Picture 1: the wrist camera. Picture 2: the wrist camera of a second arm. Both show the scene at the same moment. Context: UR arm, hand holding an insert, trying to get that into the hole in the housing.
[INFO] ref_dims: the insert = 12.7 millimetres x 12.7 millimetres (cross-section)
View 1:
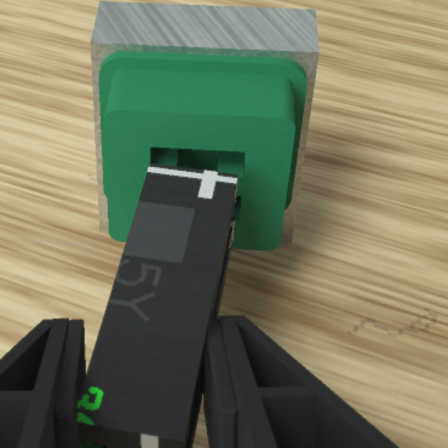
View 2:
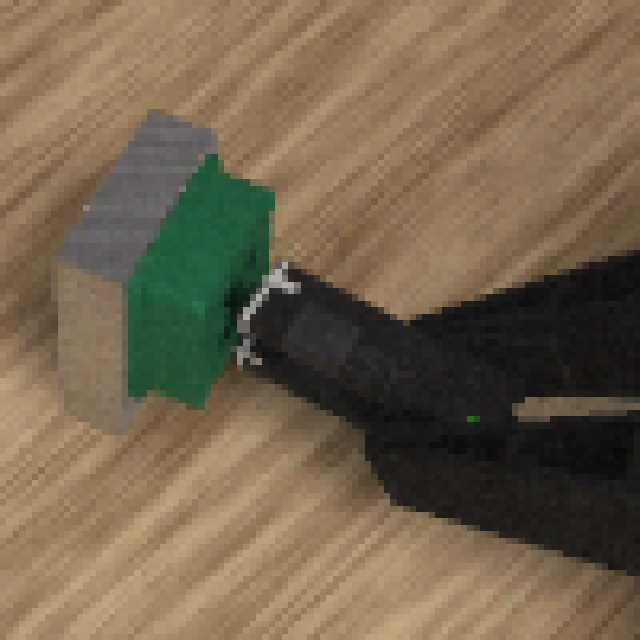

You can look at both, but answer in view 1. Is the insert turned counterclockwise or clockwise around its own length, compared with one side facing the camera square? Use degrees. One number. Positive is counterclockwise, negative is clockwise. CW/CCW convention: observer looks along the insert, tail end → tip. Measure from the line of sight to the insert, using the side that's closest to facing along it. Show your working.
Across its tip, its midline runs from (150, 194) to (235, 206)
Square to the camera, that would run from (150, 189) to (235, 210)
So it's rolled about 9° counterclockwise
Final answer: 9

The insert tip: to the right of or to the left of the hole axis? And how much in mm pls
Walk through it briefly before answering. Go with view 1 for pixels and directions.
Tip at (192, 200), hole at (196, 184)
Gap along the axis ≈ 3.4 mm
Pushed straight in, it lands at (193, 184)
Its miss has a component of 2.2 px left
Scale that way ≈ 6.72 px/mm
Offset = 2.2 / 6.72 = 0.3 mm
Final answer: left, 0.3 mm

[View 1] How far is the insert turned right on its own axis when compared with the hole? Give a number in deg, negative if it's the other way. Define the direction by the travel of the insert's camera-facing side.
-1

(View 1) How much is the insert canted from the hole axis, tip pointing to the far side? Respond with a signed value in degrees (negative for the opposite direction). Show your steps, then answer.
If it were straight, the insert would be seen about 44° from end-on
It's seen about 46° from end-on
Its tail end leans 46 - 44 = 2° to the far side, so its tip points to the near side
Final answer: -2

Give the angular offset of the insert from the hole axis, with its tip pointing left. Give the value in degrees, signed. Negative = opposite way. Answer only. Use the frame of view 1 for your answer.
-7

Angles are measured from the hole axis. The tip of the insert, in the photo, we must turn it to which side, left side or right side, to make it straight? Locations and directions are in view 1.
left

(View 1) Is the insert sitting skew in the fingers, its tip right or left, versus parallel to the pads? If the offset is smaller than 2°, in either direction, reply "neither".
right

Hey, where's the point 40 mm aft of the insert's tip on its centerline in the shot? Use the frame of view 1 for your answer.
(134, 437)

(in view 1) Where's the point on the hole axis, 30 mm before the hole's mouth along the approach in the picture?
(185, 346)

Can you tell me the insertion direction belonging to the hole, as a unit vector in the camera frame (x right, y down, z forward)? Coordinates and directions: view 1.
[0.11, -0.67, 0.74]

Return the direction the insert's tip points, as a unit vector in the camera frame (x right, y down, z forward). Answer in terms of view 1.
[0.23, -0.67, 0.70]

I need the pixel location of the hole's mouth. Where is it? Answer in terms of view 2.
(236, 301)

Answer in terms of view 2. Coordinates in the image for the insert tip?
(255, 310)

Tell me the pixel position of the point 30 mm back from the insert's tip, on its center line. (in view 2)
(425, 398)

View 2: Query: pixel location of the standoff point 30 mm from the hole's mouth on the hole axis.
(416, 368)

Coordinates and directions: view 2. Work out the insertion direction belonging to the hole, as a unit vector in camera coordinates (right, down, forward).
[-0.90, -0.36, 0.24]

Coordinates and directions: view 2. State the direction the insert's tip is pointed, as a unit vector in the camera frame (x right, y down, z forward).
[-0.84, -0.46, 0.28]

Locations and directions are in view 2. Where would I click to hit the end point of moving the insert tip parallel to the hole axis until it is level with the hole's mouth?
(235, 302)
